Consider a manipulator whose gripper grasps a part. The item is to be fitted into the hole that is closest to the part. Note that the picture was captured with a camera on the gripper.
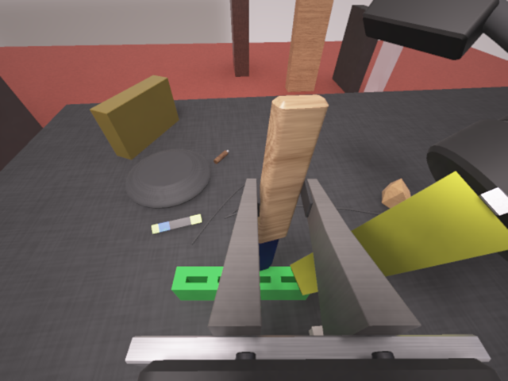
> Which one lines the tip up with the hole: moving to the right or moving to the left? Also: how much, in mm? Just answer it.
0 mm

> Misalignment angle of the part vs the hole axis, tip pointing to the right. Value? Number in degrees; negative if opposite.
-3.5

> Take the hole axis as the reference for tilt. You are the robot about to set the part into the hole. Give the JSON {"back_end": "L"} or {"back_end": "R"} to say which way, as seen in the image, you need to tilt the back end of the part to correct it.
{"back_end": "L"}

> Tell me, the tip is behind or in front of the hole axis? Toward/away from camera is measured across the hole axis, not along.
behind

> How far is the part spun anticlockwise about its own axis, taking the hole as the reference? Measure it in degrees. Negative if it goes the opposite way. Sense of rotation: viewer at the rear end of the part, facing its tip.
19.1

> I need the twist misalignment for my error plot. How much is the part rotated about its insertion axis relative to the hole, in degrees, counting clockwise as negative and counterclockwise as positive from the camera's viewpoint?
19.1°

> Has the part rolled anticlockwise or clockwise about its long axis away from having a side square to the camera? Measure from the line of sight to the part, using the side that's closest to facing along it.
anticlockwise

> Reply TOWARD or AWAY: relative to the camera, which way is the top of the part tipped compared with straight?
AWAY

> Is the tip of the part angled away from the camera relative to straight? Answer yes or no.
no

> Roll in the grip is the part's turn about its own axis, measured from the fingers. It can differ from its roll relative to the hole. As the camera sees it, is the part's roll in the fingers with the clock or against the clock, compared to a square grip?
against the clock
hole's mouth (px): (260, 279)
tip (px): (261, 270)
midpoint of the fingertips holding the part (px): (280, 185)
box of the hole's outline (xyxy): [249, 276, 271, 282]
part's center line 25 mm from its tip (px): (265, 253)
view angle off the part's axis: 28.1°
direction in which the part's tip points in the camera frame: [-0.09, 0.74, 0.67]
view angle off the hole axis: 19.1°
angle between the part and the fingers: 94.4°
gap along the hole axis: 10 mm
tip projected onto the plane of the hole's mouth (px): (261, 274)
